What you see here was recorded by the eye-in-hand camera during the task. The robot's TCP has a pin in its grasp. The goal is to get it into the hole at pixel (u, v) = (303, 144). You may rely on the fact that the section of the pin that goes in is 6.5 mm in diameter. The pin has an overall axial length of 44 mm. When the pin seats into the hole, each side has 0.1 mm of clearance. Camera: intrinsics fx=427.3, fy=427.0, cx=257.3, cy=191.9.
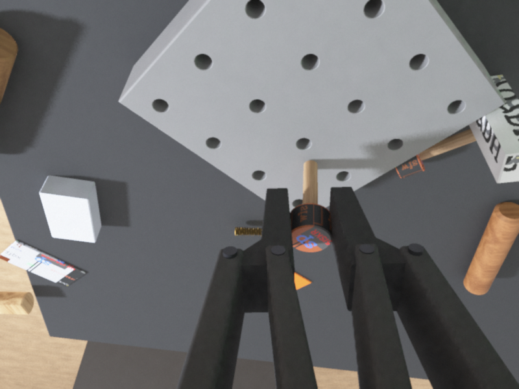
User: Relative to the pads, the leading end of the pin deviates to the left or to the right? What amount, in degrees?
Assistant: 5° right

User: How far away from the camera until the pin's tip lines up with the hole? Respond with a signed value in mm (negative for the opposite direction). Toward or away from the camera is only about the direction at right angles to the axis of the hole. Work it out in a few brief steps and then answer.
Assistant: Leading end at (310, 164), hole at (303, 144)
Gap along the axis ≈ 0.3 mm
Pushed straight in, it lands at (310, 164)
Its miss has a component of 20.8 px further from the camera
Scale that way ≈ 1.63 px/mm
Offset = 20.8 / 1.63 = 12.8 mm
Answer: -12.8

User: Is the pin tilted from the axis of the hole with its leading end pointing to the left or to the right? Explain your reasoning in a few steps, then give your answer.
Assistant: Leading end at (310, 164)
30 mm back along its center line: (310, 213)
If it were straight, that would be at (314, 214)
The difference has a component of 4.0 px to the left
At about 2.41 px/mm, that's 4.0 / 2.41 = 1.7 mm
Its rear end leans asin(1.7 / 30) = 3° that way, so its leading end points to the right
Answer: Right

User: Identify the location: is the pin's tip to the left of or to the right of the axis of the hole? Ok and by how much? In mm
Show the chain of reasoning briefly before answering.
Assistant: Leading end at (310, 164), hole at (303, 144)
Gap along the axis ≈ 0.3 mm
Pushed straight in, it lands at (310, 164)
Its miss has a component of 5.4 px to the right
Scale that way ≈ 2.21 px/mm
Offset = 5.4 / 2.21 = 2.4 mm
Answer: 2.4 mm right
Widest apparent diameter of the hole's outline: 15 px
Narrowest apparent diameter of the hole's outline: 11 px
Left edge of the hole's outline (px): (296, 144)
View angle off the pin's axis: 43°
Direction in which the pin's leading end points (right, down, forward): [0.09, -0.72, 0.68]
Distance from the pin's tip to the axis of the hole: 13.0 mm
